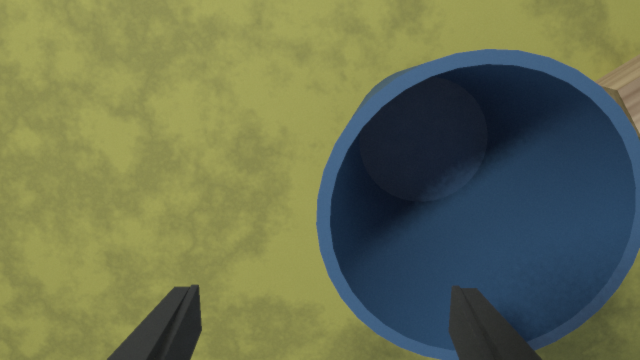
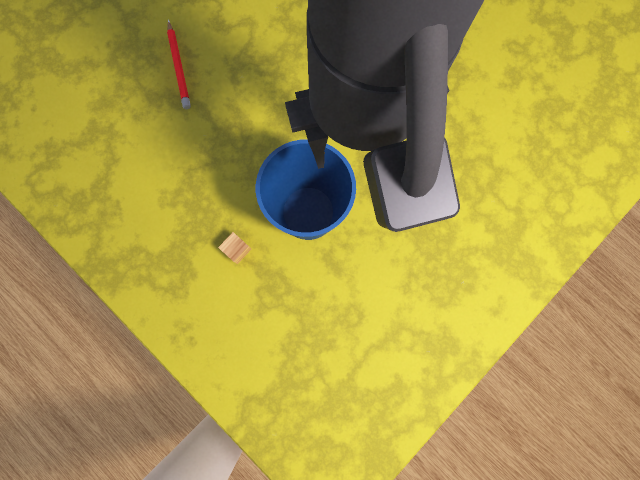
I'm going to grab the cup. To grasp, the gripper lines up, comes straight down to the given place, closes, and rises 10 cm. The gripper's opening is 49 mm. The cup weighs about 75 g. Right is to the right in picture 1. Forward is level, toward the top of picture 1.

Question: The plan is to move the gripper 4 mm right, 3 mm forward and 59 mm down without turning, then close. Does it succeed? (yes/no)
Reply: yes

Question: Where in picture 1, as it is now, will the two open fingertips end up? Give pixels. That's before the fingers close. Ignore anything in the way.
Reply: (255, 197) and (421, 197)

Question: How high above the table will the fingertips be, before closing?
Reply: 72 mm

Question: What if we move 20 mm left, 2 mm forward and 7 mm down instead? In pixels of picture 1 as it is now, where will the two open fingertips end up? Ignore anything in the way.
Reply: (111, 280) and (345, 281)

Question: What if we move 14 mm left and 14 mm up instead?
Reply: (104, 347) and (386, 348)

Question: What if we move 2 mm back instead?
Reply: (201, 315) and (449, 316)

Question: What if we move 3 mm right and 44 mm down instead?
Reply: (247, 226) and (428, 227)
